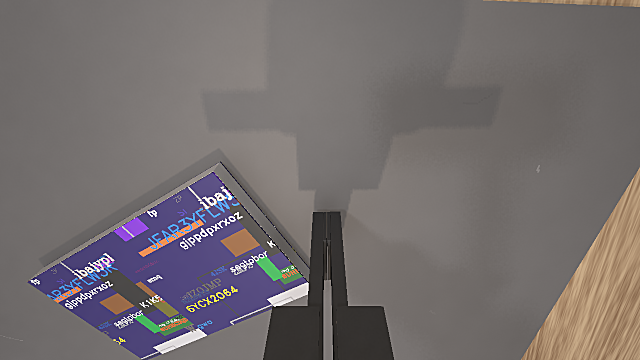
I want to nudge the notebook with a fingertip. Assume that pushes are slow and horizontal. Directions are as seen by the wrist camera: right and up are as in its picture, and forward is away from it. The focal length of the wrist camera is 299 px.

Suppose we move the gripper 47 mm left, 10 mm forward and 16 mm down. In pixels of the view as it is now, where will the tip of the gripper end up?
(235, 259)

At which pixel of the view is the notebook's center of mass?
(175, 278)

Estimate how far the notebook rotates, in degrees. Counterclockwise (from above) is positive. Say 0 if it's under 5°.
0
